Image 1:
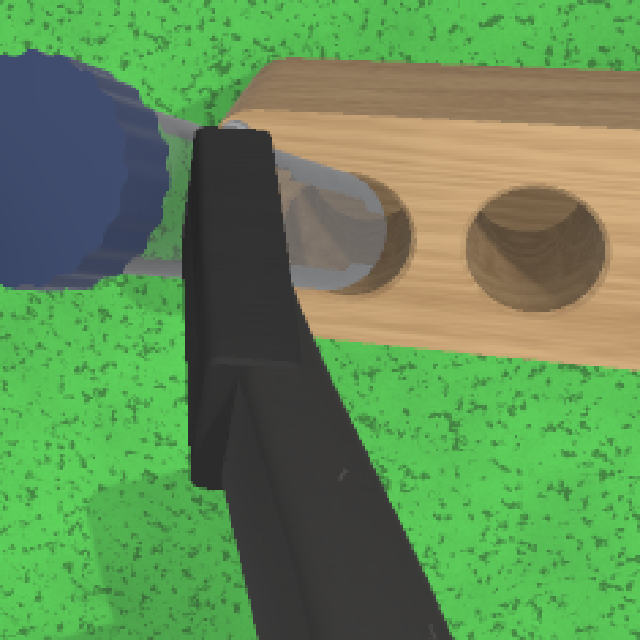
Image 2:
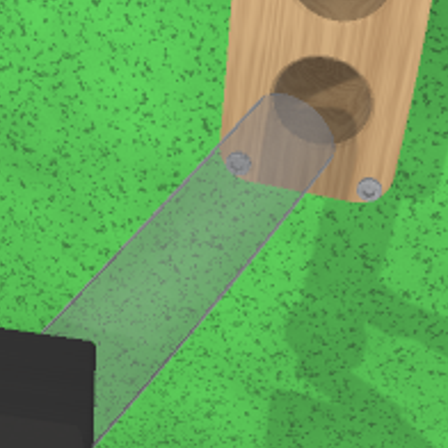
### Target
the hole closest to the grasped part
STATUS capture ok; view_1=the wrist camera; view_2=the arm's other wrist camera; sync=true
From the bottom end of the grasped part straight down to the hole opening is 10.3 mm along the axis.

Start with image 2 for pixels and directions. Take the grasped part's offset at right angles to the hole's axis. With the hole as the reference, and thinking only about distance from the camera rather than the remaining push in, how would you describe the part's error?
Further from the camera than the target
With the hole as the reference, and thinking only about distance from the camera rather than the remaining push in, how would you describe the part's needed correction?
Closer to the camera
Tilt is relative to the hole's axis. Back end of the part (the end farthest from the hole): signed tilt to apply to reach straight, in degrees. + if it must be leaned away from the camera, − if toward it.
-16°
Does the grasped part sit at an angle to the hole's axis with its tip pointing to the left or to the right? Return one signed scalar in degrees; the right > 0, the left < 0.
19
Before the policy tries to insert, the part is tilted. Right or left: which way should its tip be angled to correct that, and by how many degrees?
Left, 19 degrees
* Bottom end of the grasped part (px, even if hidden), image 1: (328, 229)
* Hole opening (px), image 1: (345, 237)
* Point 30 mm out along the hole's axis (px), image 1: (329, 293)
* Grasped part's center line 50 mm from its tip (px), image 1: (222, 208)
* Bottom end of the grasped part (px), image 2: (295, 129)
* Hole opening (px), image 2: (321, 104)
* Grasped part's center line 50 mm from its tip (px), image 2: (169, 276)
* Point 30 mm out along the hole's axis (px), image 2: (305, 171)
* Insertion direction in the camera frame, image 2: [0.35, -0.56, 0.75]
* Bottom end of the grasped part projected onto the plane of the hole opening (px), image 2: (301, 108)
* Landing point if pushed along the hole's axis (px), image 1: (334, 212)
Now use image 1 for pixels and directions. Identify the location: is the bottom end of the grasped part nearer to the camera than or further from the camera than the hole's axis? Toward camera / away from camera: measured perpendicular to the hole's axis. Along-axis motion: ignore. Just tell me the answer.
Nearer
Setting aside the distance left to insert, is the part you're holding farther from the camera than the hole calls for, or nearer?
Nearer
